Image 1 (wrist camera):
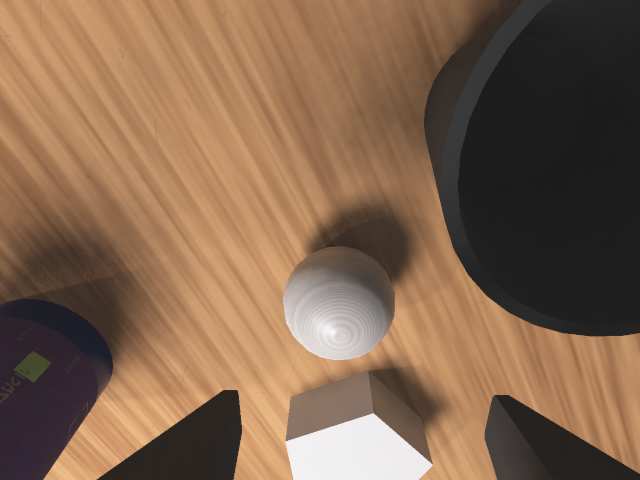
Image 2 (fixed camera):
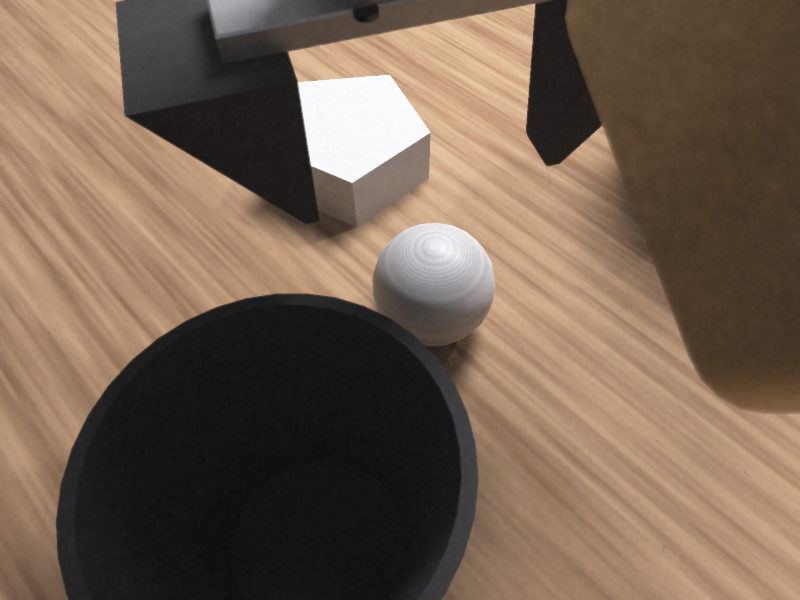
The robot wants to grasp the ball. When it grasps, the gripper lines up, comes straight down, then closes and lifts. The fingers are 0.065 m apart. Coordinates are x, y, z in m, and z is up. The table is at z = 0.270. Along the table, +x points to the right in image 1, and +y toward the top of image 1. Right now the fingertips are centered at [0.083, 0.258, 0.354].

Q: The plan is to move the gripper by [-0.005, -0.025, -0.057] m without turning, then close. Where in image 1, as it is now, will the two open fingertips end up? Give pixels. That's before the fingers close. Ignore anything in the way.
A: [261, 349] and [418, 352]

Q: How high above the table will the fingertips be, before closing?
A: 0.027 m

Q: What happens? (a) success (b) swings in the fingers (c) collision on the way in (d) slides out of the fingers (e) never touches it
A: d

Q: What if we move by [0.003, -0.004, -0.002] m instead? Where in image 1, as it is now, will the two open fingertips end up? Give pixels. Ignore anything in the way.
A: [254, 416] and [495, 421]
